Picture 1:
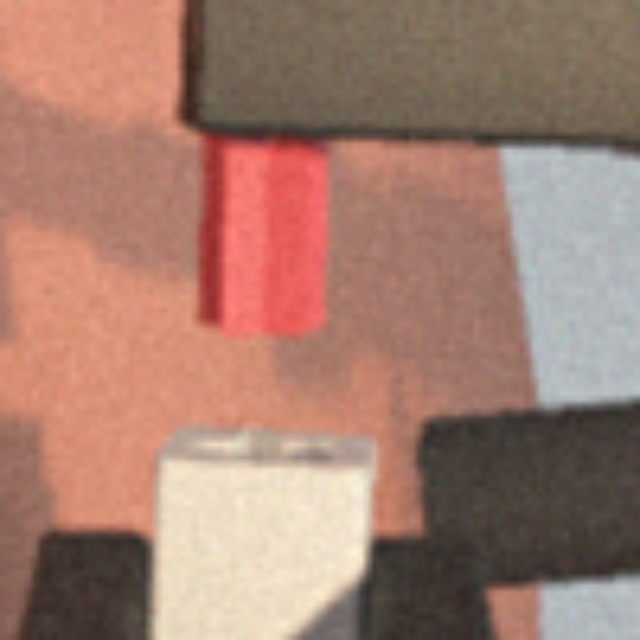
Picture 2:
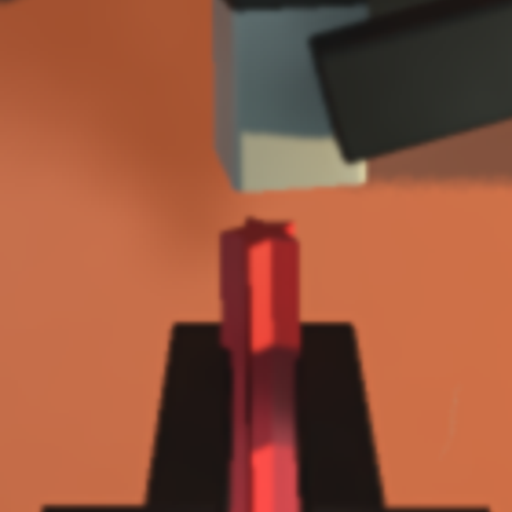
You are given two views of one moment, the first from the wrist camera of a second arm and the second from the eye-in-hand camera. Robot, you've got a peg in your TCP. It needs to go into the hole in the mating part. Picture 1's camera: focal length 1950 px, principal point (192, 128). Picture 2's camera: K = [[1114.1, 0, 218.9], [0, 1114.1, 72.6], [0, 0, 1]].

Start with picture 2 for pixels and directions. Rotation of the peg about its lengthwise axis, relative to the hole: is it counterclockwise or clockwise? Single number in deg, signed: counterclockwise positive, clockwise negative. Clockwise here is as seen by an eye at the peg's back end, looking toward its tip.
-10
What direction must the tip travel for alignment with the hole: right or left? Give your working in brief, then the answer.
Tip at (262, 230), hole at (286, 164)
Gap along the axis ≈ 10.3 mm
Pushed straight in, it lands at (261, 162)
Its miss has a component of 24.8 px left
Scale that way ≈ 7.11 px/mm
Offset = 24.8 / 7.11 = 3.5 mm
Answer: Right
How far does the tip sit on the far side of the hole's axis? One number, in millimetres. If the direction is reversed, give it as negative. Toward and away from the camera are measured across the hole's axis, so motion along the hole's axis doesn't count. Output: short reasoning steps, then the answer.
Picture 2: tip at (262, 230), hole at (286, 164)
Picture 1: tip at (260, 329), hole at (268, 447)
Let g be the gap along the axis, d the offset away from picture 2's camera, and s the offset to the right in picture 2
s ≈ -3.5 mm
In picture 2 it looks 9.4 mm out along the axis: 0.94 g - 0.34 d = 9.4
In picture 1 it looks -1.1 mm across the axis (right is positive): -0.99 d + 0.12 s = -1.1
Solving: g = 10.2 mm, d = 0.7 mm
Answer: 0.7
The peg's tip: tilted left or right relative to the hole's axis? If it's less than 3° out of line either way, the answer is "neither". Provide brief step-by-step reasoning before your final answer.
Tip at (262, 230)
30 mm back along its center line: (263, 414)
If it were straight, that would be at (263, 414)
The difference has a component of 0.0 px left
At about 6.64 px/mm, that's 0.0 / 6.64 = 0.0 mm
Its back end leans asin(0.0 / 30) = 0° that way
Answer: neither
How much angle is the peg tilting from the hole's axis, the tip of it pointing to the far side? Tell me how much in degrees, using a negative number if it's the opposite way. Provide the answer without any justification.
0
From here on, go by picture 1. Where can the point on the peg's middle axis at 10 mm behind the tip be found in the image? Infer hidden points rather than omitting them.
(263, 222)
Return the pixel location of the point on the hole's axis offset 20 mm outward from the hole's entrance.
(275, 228)
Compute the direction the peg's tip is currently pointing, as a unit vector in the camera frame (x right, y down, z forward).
[-0.03, 1.00, 0.02]
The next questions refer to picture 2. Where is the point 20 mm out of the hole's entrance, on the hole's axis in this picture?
(286, 294)
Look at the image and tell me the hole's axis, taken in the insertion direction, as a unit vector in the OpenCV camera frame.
[-0.02, -0.96, -0.26]
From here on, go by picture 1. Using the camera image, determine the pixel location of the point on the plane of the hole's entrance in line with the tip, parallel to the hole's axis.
(256, 440)
